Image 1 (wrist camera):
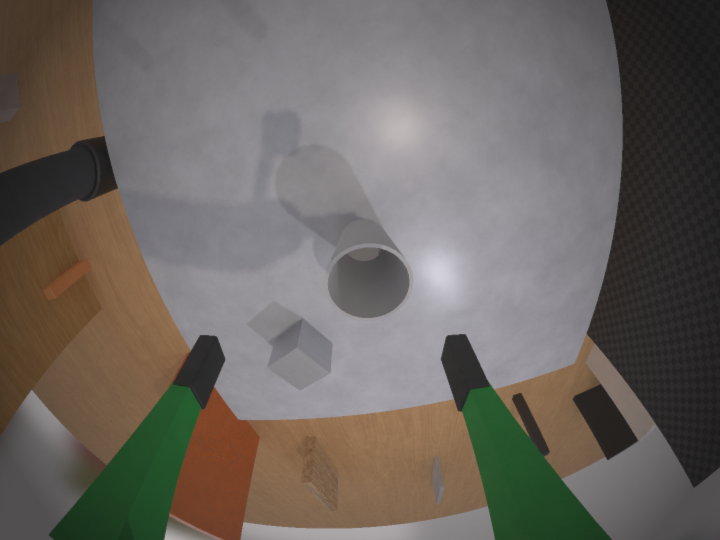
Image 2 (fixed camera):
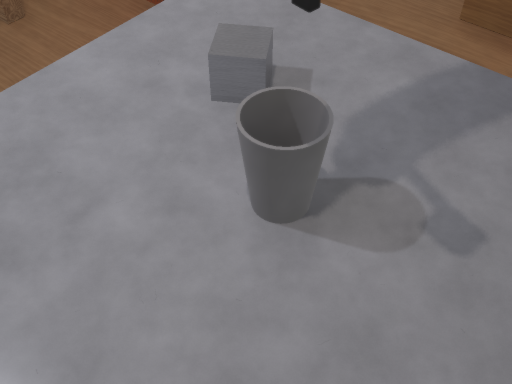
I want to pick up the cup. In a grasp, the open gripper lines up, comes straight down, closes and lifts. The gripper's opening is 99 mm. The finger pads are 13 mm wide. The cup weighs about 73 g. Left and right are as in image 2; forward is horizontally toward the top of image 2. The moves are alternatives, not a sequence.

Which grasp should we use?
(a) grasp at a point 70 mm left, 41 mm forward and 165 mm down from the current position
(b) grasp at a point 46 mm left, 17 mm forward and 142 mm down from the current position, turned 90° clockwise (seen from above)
(b)

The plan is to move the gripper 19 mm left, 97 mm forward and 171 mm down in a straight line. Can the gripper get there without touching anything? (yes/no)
no

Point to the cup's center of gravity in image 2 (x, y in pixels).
[282, 163]

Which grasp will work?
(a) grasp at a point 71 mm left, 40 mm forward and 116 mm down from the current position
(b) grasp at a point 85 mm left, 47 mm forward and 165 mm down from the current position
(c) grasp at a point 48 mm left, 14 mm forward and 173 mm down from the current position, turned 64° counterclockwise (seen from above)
(c)

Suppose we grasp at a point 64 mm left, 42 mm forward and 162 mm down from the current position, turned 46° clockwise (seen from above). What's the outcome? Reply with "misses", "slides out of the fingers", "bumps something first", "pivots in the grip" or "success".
bumps something first
